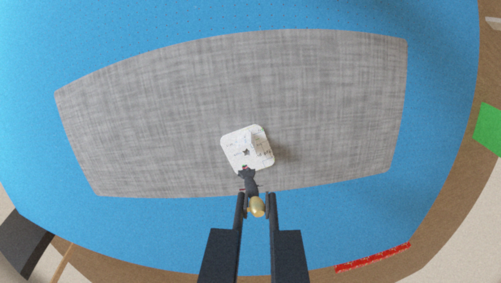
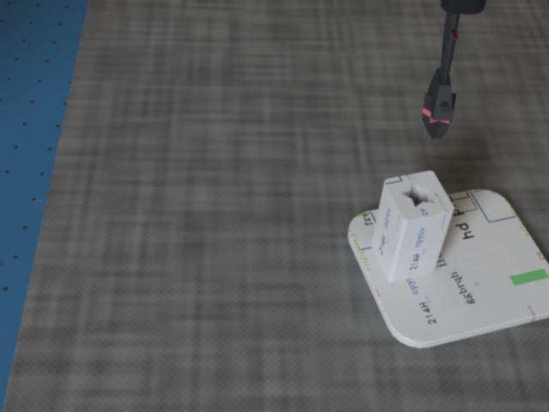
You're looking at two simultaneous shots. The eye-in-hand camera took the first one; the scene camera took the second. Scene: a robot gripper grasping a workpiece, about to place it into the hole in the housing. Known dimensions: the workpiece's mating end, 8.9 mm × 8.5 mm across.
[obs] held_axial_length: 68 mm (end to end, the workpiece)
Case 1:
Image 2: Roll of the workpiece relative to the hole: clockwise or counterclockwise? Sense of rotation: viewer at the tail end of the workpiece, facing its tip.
clockwise

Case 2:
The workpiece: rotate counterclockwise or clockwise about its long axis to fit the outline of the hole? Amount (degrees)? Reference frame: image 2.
counterclockwise, 21 deg

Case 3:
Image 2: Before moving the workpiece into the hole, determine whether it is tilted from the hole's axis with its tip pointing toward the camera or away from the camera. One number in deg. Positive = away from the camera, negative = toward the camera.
-8

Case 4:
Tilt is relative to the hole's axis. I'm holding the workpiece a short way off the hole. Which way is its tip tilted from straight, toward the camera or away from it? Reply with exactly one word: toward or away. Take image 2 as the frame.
toward

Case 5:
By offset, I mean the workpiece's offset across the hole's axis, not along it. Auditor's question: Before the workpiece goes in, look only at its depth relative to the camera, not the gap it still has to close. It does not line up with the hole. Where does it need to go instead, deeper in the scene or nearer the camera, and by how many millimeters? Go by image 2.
Deeper in the scene, 2 mm

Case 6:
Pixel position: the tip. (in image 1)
(245, 166)

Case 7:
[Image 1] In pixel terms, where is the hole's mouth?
(246, 152)

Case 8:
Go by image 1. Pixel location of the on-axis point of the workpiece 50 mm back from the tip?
(254, 198)

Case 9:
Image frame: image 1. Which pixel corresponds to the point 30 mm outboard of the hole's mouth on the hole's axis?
(246, 167)

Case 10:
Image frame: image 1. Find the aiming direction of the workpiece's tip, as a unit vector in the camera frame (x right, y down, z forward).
[-0.18, -0.36, 0.91]

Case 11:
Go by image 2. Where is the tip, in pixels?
(435, 135)

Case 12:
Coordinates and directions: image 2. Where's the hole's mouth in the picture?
(419, 194)

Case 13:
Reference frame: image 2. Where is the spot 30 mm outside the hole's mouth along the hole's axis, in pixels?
(436, 127)

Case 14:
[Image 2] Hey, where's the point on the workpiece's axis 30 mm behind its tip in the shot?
(448, 45)

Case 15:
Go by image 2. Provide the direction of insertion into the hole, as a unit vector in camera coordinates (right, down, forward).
[-0.04, 0.66, 0.75]

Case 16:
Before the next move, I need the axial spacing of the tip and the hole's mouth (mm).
28 mm

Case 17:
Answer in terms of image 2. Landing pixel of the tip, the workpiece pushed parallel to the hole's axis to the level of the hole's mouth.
(418, 198)

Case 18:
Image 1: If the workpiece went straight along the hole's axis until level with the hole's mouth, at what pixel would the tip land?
(245, 152)

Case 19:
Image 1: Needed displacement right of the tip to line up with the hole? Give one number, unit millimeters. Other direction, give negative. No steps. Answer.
2

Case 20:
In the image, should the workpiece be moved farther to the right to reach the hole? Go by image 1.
Yes

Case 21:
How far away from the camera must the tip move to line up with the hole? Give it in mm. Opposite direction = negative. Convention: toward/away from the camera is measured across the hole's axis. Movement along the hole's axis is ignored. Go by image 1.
0
